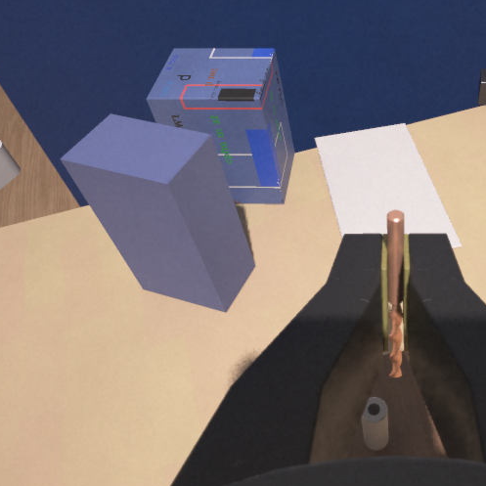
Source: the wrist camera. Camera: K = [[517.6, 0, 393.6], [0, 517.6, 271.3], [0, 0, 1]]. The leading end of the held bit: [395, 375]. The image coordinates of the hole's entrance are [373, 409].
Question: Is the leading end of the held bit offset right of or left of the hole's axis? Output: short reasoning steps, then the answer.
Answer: Leading end at [395, 375], hole at [373, 409]
Gap along the axis ≈ 24.4 mm
Pushed straight in, it lands at [395, 409]
Its miss has a component of 21.6 px right
Scale that way ≈ 3.01 px/mm
Offset = 21.6 / 3.01 = 7.2 mm
Answer: right
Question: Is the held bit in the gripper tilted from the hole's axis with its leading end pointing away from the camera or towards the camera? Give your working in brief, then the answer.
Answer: If it were straight, the held bit would be seen about 28° from end-on
It's seen about 33° from end-on
Its back end leans 33 - 28 = 5° away from the camera, so its leading end points towards the camera
Answer: towards
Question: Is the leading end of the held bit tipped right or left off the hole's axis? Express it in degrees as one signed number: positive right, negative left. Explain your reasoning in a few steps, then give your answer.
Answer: Leading end at [395, 375]
50 mm back along its center line: [395, 253]
If it were straight, that would be at [394, 268]
The difference has a component of 2.1 px right
At about 4.48 px/mm, that's 2.1 / 4.48 = 0.5 mm
Its back end leans asin(0.5 / 50) = 1° that way, so its leading end points left
Answer: -1
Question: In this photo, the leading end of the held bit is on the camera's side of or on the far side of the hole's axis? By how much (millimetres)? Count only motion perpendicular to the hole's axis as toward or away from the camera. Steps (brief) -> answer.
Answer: Leading end at [395, 375], hole at [373, 409]
Gap along the axis ≈ 24.4 mm
Pushed straight in, it lands at [395, 409]
Its miss has a component of 1.8 px towards the camera
Scale that way ≈ 2.85 px/mm
Offset = 1.8 / 2.85 = 0.6 mm
Answer: camera's side, 0.6 mm
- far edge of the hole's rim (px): [373, 403]
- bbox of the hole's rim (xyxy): [367, 403, 380, 415]
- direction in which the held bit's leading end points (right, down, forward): [0.00, 0.69, 0.72]
